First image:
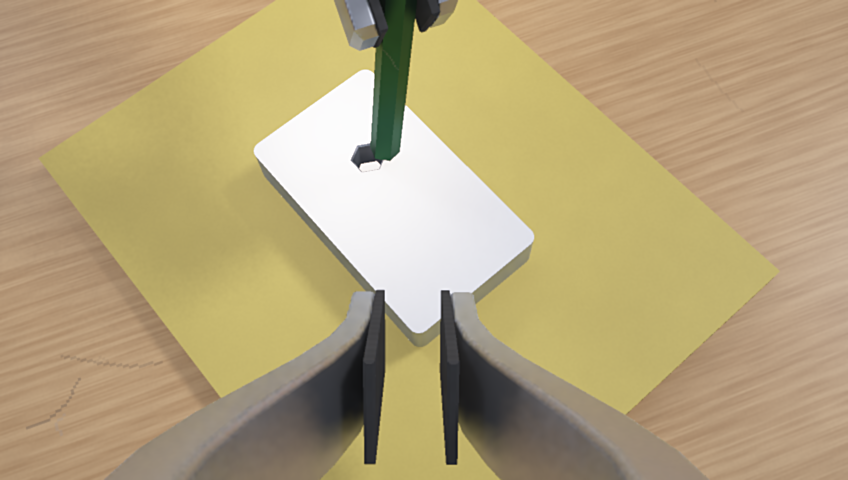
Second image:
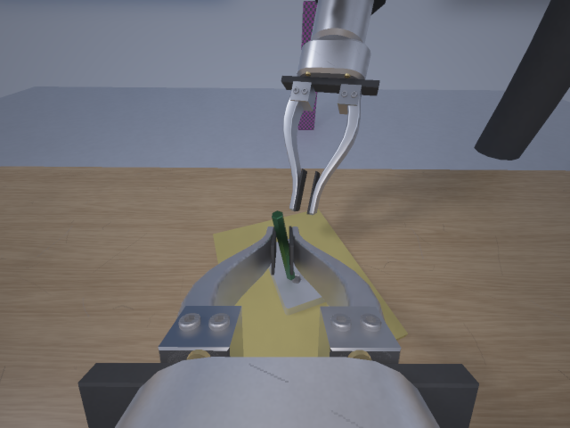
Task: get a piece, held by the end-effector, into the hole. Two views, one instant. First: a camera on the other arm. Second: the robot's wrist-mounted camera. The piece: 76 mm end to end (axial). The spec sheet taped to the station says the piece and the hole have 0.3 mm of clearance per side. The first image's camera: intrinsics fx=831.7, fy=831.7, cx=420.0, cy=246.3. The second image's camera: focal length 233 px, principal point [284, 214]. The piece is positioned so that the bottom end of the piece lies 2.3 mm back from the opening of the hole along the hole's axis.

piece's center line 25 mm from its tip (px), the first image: [390, 87]
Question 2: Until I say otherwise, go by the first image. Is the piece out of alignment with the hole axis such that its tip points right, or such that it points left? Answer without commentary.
left
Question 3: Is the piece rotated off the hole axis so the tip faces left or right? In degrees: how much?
left, 7 degrees
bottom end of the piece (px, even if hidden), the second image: [291, 276]
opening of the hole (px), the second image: [296, 279]
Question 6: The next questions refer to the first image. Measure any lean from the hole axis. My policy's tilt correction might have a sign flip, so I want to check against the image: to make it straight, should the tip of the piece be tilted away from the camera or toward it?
The tip should be tilted away from the camera.
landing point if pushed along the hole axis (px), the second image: [291, 278]
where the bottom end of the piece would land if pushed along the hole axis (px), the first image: [385, 154]
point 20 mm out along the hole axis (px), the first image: [360, 115]
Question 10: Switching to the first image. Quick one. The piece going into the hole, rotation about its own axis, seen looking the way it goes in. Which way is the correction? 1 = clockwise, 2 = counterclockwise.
2
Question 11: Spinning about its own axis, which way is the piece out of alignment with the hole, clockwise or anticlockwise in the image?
It's out clockwise.
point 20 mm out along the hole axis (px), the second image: [297, 265]
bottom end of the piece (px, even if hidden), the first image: [384, 150]
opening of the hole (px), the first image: [368, 157]
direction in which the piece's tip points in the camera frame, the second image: [0.13, 0.70, 0.70]
